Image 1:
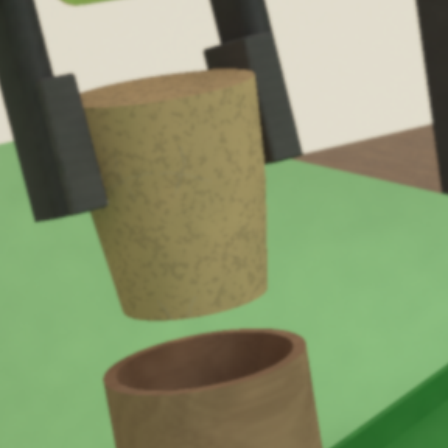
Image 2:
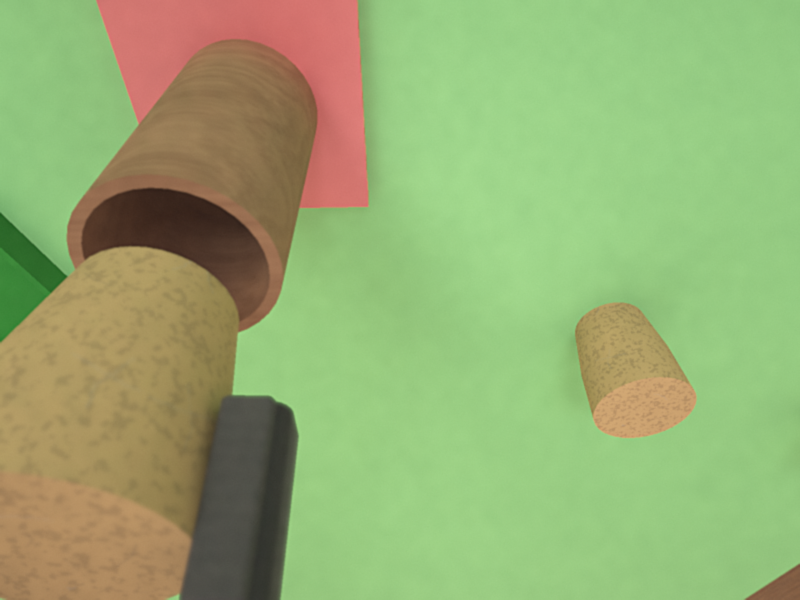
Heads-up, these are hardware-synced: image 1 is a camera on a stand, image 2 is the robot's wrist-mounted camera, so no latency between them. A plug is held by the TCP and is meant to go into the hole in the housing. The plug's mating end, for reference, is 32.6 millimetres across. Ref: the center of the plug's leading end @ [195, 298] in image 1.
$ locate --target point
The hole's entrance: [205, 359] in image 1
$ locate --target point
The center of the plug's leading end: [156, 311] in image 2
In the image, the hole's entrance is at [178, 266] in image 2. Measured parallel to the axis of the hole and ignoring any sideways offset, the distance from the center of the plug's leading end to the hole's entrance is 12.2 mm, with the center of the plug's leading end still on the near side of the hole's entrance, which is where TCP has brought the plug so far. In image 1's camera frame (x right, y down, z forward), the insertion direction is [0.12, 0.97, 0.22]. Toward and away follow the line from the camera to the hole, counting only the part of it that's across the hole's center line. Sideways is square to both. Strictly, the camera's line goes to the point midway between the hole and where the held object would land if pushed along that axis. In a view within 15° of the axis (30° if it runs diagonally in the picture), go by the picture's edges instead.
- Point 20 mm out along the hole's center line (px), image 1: [188, 258]
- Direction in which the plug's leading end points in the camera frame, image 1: [0.12, 0.97, 0.22]
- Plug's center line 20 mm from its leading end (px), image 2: [112, 407]
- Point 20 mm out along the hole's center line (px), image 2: [142, 345]
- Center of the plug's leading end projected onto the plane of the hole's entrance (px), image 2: [177, 267]
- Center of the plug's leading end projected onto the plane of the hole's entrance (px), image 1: [206, 359]
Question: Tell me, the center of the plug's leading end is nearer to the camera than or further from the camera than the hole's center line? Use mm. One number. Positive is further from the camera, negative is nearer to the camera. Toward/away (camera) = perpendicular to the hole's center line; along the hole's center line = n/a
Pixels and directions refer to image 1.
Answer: 0.1
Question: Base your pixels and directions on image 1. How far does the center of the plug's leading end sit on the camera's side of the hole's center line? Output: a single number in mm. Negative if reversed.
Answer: -0.1
